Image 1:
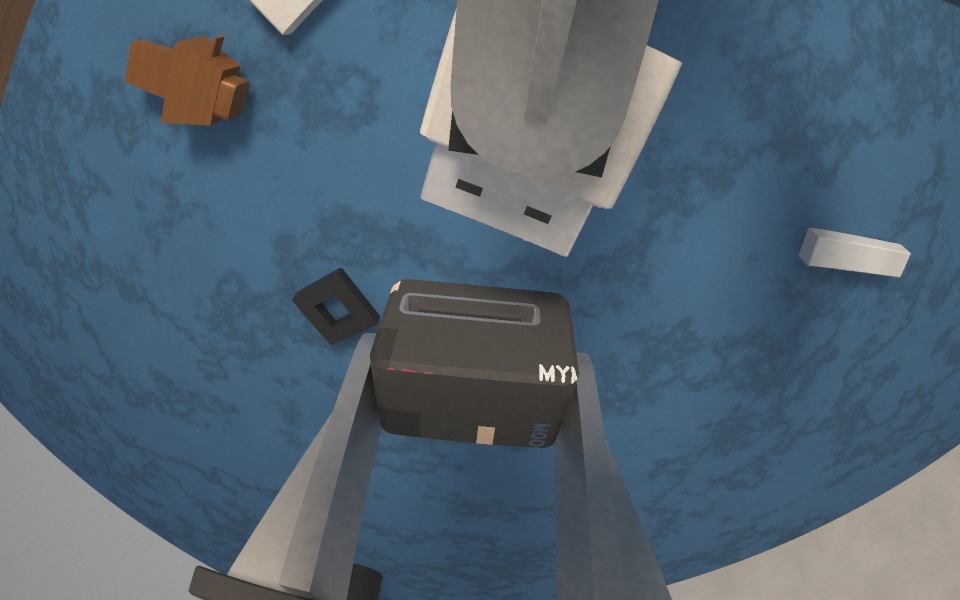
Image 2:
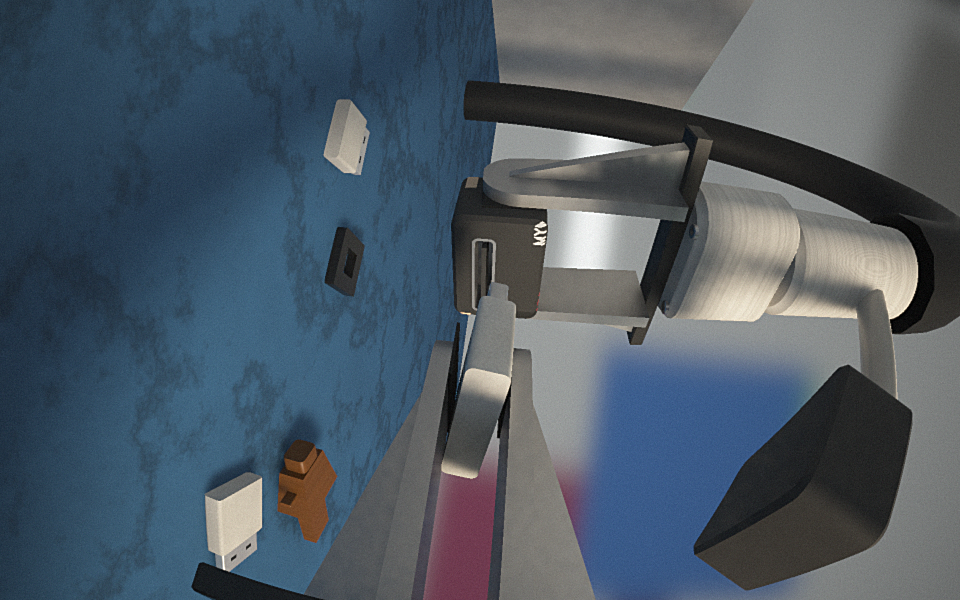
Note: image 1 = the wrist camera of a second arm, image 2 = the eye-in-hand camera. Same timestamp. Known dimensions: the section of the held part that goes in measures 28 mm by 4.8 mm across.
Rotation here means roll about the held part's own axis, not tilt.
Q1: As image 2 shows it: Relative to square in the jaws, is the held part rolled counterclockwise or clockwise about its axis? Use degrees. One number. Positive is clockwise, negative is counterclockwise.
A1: 7.3
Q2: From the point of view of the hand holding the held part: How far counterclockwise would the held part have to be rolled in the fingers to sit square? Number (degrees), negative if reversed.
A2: 7.3
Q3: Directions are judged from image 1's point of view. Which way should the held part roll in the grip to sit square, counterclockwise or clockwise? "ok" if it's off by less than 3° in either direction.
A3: Counterclockwise
